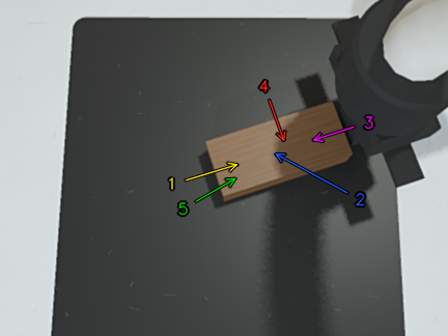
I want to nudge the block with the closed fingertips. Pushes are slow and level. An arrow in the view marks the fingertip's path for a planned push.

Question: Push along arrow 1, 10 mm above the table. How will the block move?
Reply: It slides along with almost no turn.
